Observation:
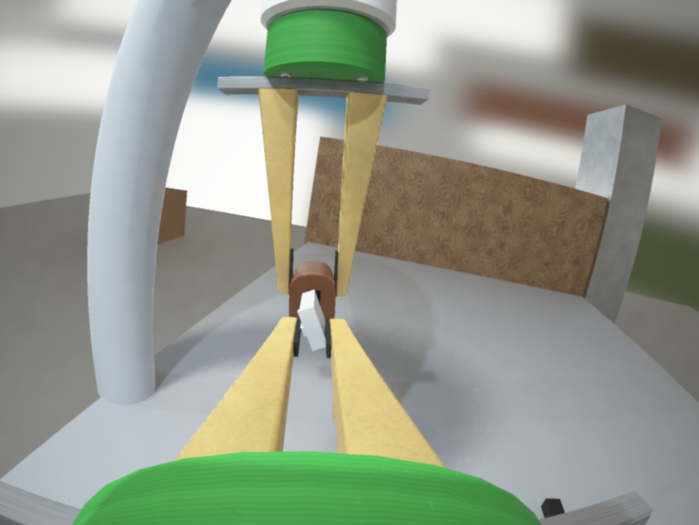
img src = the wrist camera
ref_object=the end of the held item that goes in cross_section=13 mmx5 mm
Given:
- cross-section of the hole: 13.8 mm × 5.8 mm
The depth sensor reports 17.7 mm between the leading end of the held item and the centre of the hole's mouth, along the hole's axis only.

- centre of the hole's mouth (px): (313, 305)
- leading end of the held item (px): (313, 306)
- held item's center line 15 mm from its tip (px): (313, 317)
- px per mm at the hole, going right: 2.3
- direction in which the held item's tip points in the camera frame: [-0.08, -0.16, 0.98]
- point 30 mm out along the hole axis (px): (312, 327)
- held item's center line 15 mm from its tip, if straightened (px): (313, 318)
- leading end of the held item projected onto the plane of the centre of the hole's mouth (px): (314, 295)
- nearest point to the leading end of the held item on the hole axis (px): (313, 317)
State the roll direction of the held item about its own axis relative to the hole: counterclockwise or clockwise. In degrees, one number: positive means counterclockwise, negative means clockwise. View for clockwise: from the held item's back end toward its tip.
+21
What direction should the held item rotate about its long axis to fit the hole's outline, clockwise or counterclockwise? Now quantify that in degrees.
clockwise, 21°
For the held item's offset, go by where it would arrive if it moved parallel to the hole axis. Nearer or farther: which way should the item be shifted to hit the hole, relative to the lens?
Farther
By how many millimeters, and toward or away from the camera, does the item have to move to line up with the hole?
4.7 mm away from the camera.
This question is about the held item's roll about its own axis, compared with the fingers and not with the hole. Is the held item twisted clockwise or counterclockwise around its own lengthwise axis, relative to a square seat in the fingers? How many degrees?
counterclockwise, 21°
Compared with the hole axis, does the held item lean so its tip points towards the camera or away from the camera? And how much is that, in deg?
away, 1°
